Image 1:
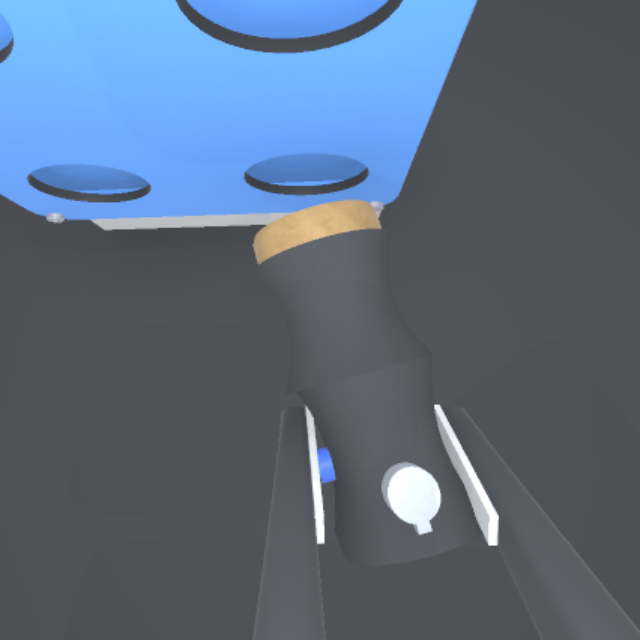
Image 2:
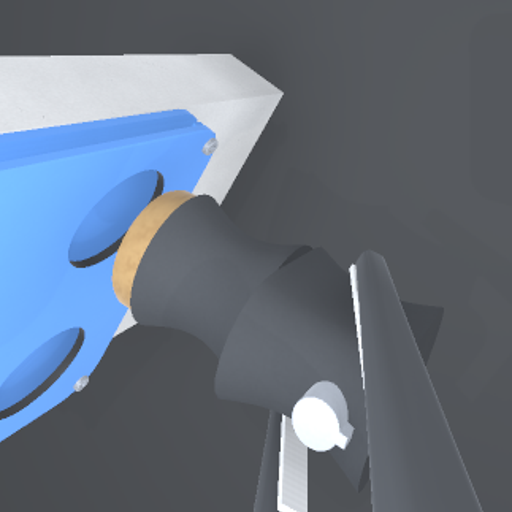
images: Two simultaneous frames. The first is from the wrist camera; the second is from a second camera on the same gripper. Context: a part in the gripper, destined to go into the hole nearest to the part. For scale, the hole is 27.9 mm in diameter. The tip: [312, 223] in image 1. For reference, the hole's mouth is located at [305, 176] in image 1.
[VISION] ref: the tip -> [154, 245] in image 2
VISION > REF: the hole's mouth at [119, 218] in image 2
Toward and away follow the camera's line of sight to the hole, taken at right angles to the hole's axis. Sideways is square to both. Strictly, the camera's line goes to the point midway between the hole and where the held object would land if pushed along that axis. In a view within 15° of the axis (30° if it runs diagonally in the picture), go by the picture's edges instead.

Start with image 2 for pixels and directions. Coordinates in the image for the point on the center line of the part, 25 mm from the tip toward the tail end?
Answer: [245, 297]
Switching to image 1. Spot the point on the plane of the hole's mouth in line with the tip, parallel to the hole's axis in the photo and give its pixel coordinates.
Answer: [310, 177]
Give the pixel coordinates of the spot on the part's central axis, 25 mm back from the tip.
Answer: [346, 336]
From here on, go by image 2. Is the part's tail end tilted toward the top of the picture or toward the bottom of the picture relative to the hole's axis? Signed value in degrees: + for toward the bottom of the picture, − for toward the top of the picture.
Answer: -11
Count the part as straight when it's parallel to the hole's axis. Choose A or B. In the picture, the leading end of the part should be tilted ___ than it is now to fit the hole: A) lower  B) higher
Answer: B
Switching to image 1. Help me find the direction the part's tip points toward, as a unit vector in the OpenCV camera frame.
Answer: [-0.25, -0.91, 0.32]
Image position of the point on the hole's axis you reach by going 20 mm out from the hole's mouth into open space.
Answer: [308, 264]
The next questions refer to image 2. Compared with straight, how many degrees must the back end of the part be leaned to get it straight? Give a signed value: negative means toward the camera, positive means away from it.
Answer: +9°
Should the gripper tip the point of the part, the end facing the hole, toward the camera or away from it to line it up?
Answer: Toward the camera
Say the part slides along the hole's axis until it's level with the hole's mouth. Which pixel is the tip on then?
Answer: [122, 214]
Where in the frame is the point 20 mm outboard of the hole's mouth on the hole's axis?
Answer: [179, 276]
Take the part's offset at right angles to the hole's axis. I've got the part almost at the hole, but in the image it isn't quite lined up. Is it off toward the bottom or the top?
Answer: top
